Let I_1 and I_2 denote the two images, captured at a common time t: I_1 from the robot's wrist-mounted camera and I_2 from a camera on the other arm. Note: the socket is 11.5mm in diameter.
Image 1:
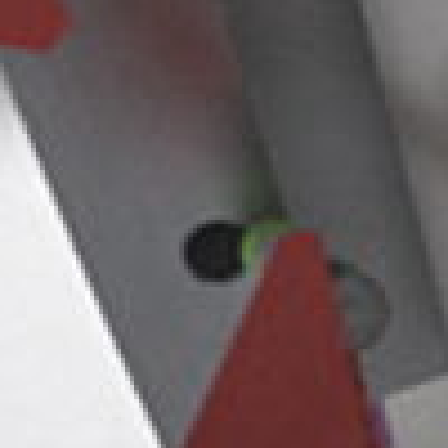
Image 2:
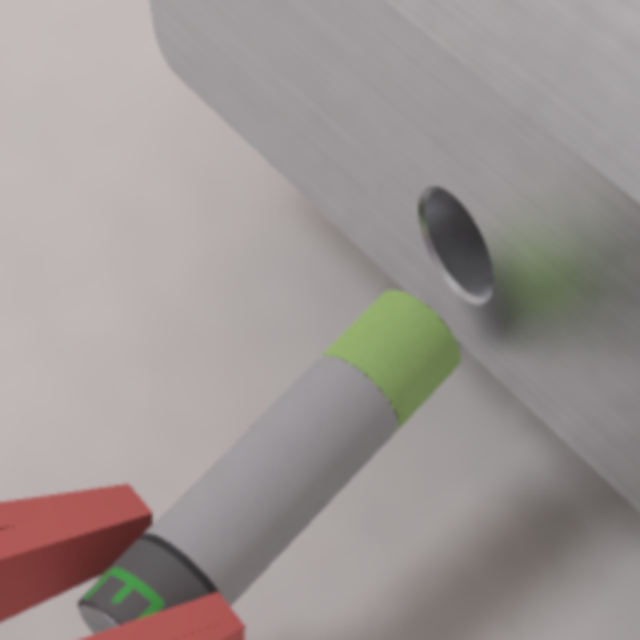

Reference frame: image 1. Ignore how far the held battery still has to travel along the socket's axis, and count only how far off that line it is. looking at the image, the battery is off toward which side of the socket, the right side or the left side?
the right side
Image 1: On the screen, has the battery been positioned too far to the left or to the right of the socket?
It has been positioned too far to the right.
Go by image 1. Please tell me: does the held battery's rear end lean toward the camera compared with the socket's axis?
yes
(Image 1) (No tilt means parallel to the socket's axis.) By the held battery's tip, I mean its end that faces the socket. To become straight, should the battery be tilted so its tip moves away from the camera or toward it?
It should be tilted so its tip moves toward the camera.
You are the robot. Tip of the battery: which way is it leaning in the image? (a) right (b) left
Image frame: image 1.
b
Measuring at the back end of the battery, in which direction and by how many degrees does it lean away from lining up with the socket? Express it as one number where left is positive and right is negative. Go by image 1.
-7°
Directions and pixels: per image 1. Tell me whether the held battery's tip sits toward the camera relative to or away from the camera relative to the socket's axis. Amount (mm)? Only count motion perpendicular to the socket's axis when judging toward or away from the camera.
0 mm
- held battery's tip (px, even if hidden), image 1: (273, 249)
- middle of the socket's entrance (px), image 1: (218, 253)
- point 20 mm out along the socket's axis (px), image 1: (232, 315)
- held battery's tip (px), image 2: (422, 328)
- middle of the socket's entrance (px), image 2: (455, 245)
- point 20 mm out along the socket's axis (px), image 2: (281, 331)
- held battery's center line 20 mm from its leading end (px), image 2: (290, 463)
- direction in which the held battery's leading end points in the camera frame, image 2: [0.63, -0.67, 0.40]
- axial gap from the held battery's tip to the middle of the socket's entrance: 4 mm
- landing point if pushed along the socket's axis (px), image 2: (455, 311)
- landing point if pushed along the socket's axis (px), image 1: (270, 238)
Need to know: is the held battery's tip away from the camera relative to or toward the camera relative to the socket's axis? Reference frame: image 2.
away
